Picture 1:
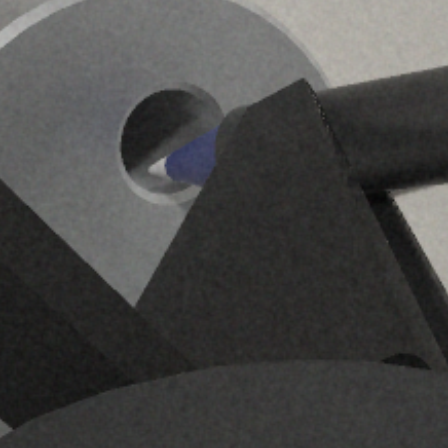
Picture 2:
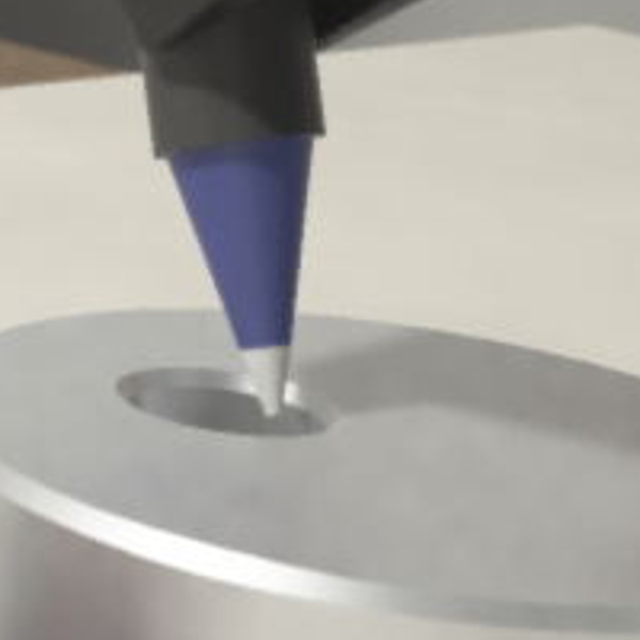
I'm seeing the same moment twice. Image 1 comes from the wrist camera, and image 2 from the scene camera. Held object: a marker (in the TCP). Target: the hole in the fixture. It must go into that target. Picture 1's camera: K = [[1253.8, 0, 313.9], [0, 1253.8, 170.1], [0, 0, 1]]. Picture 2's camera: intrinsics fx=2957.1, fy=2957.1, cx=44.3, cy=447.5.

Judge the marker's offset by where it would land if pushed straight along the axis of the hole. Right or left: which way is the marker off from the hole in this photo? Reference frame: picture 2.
It's off to the right.

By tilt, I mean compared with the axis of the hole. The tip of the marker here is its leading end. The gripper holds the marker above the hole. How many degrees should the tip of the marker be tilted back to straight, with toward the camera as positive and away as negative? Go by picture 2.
-14.3°

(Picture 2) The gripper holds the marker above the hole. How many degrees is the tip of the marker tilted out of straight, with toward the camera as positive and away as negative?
+14.3°

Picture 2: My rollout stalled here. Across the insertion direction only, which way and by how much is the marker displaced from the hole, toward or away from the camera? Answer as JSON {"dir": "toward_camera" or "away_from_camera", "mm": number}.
{"dir": "toward_camera", "mm": 3.4}

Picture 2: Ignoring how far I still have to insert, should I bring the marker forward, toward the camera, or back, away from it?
I should bring it back.

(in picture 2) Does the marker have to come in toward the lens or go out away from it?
out

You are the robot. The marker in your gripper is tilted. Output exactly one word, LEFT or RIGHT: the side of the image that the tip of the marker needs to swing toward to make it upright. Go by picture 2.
LEFT
